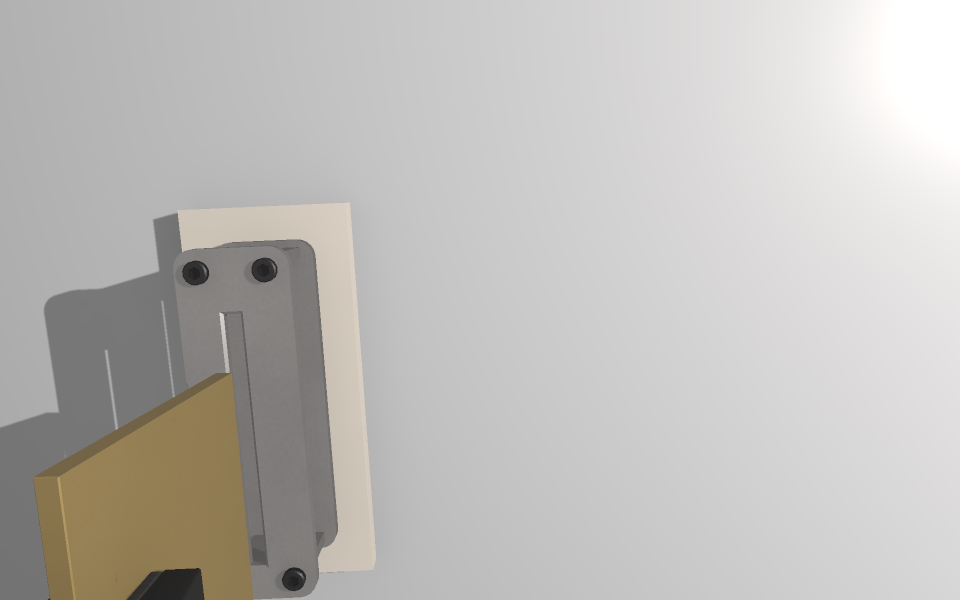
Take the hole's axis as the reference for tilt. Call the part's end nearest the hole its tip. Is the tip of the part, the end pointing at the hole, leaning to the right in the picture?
Yes

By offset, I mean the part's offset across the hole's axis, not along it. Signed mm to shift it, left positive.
0.8 mm

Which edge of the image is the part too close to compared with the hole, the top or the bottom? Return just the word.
bottom

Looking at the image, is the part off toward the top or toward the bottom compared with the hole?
It's off toward the bottom of the image.

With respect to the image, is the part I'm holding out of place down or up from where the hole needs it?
down
